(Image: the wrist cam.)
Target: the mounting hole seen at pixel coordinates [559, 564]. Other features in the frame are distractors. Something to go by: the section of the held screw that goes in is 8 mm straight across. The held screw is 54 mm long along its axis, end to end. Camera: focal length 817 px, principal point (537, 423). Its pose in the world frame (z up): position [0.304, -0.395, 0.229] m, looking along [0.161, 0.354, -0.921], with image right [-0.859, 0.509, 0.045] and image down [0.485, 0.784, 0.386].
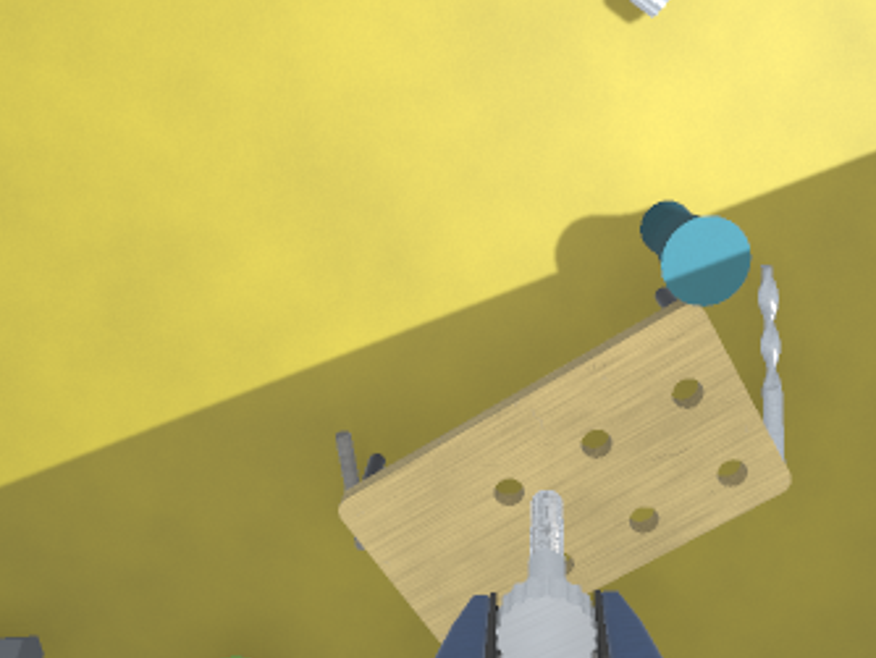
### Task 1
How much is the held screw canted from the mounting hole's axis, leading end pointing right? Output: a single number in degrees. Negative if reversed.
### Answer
3
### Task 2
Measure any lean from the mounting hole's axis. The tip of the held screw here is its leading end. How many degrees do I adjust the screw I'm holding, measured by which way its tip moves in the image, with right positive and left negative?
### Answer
-3°
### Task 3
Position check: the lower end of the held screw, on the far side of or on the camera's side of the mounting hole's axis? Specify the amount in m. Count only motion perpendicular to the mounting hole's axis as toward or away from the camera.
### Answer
camera's side, 0.0292 m
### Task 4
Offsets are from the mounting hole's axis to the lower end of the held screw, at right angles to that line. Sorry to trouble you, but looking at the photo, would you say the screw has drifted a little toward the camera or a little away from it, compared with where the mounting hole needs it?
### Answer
toward
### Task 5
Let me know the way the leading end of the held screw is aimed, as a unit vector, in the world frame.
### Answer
[-0.05, 0.03, -1.00]
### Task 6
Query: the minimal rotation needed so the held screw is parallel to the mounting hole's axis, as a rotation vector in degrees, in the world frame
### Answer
[-2, -3, 0]
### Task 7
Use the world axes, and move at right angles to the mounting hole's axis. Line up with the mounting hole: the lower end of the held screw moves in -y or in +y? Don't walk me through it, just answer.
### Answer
+y
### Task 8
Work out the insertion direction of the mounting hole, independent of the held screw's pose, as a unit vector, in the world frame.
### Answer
[0.00, 0.00, -1.00]
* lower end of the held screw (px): (547, 503)
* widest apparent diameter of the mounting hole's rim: 29 px
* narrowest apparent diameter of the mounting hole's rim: 25 px
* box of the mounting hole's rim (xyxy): [544, 552, 573, 577]
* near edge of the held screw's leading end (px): (545, 489)
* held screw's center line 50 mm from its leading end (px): (546, 625)
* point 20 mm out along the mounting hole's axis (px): (564, 606)
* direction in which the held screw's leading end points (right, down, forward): [0.01, -0.38, 0.92]
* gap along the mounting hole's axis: 0.0169 m
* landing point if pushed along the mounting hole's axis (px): (543, 473)
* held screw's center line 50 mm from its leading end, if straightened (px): (561, 626)
